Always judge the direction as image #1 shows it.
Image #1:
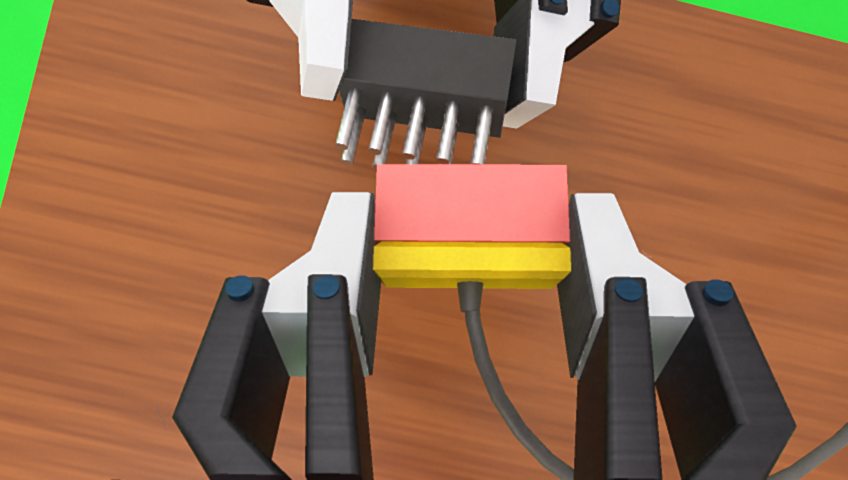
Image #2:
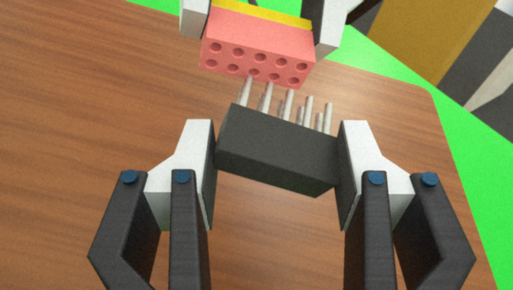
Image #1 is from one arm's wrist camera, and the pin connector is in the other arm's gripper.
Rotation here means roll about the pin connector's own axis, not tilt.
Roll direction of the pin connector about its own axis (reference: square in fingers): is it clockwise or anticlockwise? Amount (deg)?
18° anticlockwise
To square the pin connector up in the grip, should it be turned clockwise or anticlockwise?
clockwise
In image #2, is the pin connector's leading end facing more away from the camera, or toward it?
away
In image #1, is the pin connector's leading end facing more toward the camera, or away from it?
toward
